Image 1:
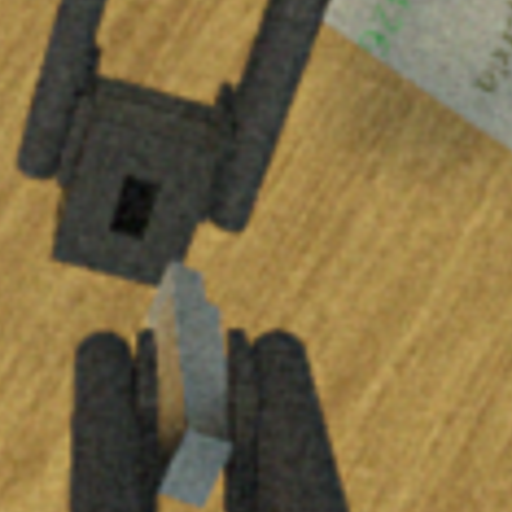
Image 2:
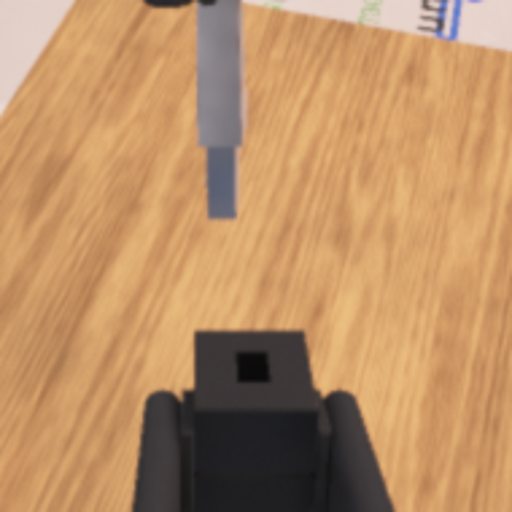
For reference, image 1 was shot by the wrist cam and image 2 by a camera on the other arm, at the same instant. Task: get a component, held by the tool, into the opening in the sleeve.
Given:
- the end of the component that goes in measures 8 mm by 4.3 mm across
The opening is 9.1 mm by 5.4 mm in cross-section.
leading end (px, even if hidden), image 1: [174, 292]
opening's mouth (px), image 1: [134, 207]
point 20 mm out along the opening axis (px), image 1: [135, 258]
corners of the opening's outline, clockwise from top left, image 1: [125, 173], [161, 183], [143, 240], [108, 230]
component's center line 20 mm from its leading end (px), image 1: [183, 364]
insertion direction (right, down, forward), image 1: [-0.02, -0.29, 0.96]
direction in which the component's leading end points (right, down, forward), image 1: [-0.04, -0.31, 0.95]
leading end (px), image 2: [224, 209]
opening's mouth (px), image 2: [252, 366]
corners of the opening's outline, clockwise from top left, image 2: [235, 351], [267, 351], [270, 382], [237, 382]
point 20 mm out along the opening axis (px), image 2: [256, 259]
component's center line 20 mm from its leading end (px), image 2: [221, 79]
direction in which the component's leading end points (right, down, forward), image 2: [0.03, 0.89, 0.46]
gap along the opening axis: 29 mm
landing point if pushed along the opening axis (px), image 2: [222, 367]
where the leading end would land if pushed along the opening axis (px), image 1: [168, 214]

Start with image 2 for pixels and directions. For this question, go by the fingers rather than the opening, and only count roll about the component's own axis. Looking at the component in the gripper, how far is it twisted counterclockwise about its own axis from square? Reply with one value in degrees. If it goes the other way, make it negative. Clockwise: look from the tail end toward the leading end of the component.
-22.1

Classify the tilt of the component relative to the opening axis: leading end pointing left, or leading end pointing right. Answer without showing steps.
right

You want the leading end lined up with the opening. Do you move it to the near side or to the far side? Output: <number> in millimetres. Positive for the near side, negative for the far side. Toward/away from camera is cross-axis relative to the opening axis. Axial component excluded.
0

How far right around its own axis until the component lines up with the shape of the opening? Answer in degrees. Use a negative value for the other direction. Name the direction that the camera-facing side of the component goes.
6.1
